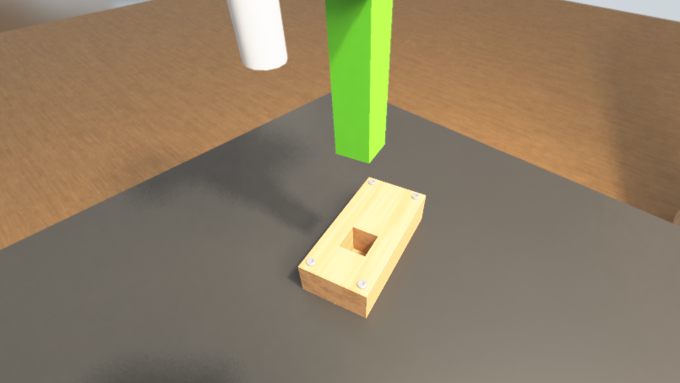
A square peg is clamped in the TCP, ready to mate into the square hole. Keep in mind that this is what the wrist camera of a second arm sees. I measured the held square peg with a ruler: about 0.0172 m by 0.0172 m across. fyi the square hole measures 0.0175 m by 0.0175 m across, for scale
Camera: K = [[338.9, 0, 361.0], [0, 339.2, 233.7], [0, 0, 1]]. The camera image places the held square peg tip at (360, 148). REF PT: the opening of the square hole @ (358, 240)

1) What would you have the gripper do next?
Move the square peg 2 mm left and 3 mm towards the camera. Then push it straight in.
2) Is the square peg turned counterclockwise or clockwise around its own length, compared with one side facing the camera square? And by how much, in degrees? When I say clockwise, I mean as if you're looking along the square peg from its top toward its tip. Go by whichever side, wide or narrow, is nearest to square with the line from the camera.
27 degrees clockwise
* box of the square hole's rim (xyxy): [338, 226, 377, 255]
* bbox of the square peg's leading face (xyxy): [335, 135, 384, 163]
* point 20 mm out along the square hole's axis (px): (358, 217)
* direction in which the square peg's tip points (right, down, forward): [0.00, 0.67, 0.74]
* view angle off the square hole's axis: 41 degrees
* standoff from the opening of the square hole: 63 mm
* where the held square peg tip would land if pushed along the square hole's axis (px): (361, 236)
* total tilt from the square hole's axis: 0 degrees
